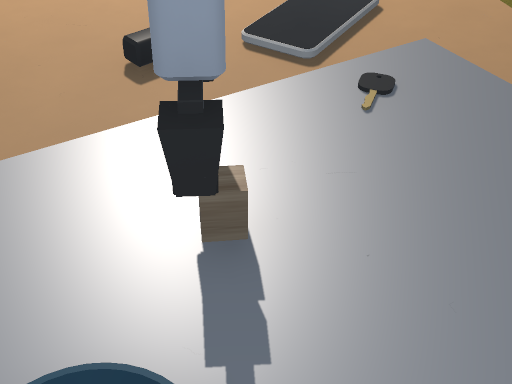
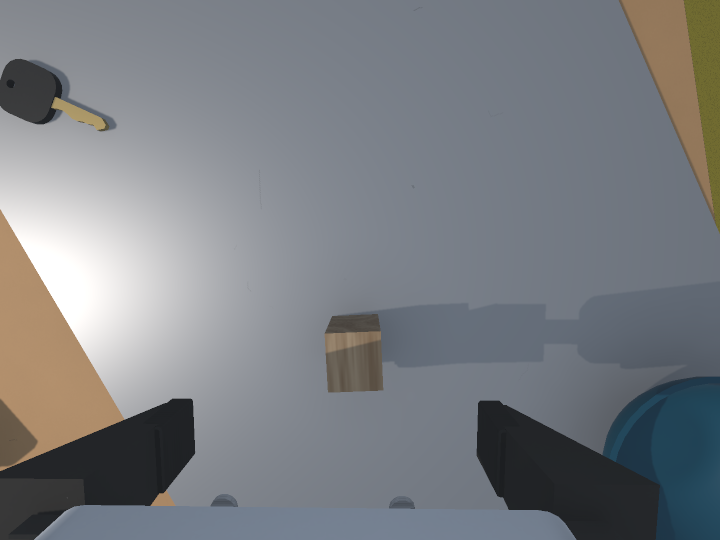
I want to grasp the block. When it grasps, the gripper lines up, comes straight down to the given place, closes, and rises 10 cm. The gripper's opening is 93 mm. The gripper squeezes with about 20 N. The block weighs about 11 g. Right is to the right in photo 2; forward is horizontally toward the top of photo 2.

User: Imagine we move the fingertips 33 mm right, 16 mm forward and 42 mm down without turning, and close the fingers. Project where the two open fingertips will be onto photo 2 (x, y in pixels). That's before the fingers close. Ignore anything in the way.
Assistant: (313, 343) and (524, 344)

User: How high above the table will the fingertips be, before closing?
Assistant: 18 mm

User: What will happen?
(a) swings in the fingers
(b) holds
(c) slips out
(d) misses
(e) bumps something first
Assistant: b

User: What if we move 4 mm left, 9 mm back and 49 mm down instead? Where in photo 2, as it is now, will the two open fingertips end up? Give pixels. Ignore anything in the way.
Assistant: (235, 390) and (434, 391)

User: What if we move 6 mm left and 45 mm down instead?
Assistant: (228, 374) and (431, 375)
